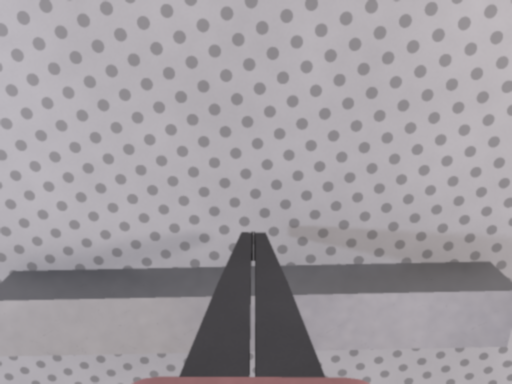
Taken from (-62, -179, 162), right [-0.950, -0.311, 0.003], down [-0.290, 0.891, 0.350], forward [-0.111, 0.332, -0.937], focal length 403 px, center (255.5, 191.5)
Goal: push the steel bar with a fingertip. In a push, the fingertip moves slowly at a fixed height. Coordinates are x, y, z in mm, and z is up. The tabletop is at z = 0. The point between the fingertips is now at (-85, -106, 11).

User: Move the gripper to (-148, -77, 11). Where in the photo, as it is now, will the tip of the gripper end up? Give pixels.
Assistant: (366, 330)

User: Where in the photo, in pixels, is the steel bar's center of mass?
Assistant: (251, 307)

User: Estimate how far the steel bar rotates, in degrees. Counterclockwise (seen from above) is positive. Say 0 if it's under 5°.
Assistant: -15

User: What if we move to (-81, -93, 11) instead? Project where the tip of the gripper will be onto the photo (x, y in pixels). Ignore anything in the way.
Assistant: (236, 260)
